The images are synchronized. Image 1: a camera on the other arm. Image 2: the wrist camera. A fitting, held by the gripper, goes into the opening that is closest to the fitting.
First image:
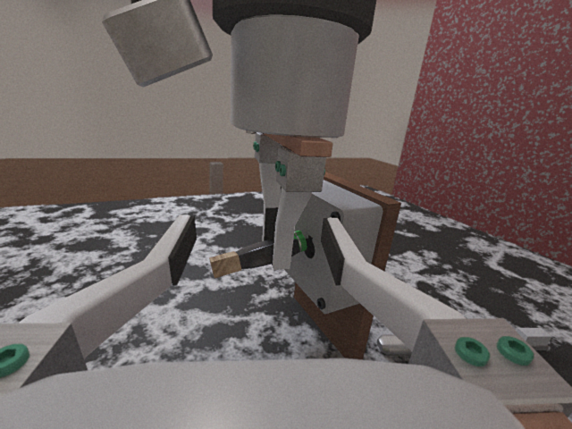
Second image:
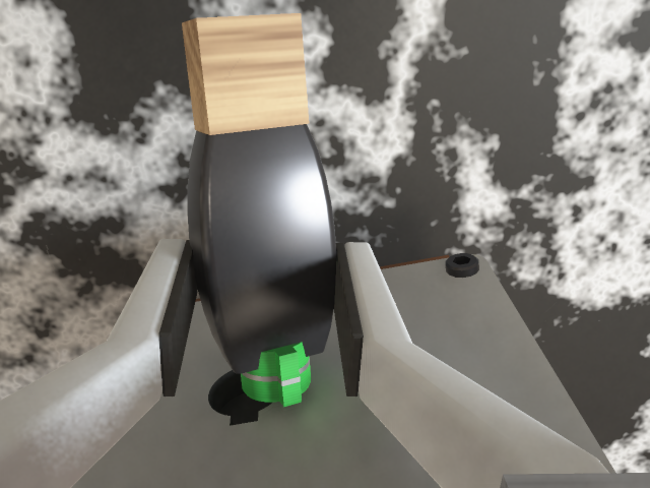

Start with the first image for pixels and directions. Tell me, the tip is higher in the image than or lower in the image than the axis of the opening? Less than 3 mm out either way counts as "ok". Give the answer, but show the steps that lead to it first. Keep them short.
Tip at [303, 241], opening at [309, 248]
Gap along the axis ≈ 1.3 mm
Pushed straight in, it lands at [304, 241]
Its miss has a component of 7.3 px up in the image
Scale that way ≈ 1.6 px/mm
Offset = 7.3 / 1.6 = 4.6 mm
Final answer: higher
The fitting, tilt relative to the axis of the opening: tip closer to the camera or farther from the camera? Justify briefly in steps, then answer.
Tip at [303, 241]
50 mm back along its center line: [225, 263]
If it were straight, that would be at [226, 254]
The difference has a component of 4.2 px farther from the camera
At about 0.47 px/mm, that's 4.2 / 0.47 = 8.9 mm
Its rear end leans asin(8.9 / 50) = 10° that way, so its tip points closer to the camera
Final answer: closer
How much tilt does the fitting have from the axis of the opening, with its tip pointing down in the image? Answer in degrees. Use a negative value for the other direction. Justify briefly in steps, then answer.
Tip at [303, 241]
50 mm back along its center line: [225, 263]
If it were straight, that would be at [226, 254]
The difference has a component of 9.2 px down in the image
At about 1.78 px/mm, that's 9.2 / 1.78 = 5.2 mm
Its rear end leans asin(5.2 / 50) = 6° that way, so its tip points up in the image
Final answer: -6
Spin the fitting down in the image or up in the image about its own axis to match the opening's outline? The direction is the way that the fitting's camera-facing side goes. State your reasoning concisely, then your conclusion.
Across its tip, its midline runs from [301, 232] to [305, 251]
Matched to the opening, that would run from [302, 233] to [303, 250]
So it's rolled about 21° up in the image
Final answer: down
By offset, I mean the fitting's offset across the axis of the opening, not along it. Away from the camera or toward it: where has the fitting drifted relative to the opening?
Away from it
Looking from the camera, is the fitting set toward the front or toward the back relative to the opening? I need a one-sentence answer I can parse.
It is set toward the back.
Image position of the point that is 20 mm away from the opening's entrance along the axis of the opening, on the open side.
[280, 253]
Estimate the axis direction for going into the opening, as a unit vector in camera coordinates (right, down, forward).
[0.88, -0.09, 0.47]
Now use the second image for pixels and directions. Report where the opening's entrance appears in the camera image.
[246, 388]
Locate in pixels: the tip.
[276, 385]
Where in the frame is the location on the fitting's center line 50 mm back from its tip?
[245, 73]
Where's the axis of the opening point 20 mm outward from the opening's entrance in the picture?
[218, 288]
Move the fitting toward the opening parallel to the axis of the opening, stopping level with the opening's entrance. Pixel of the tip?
[278, 391]
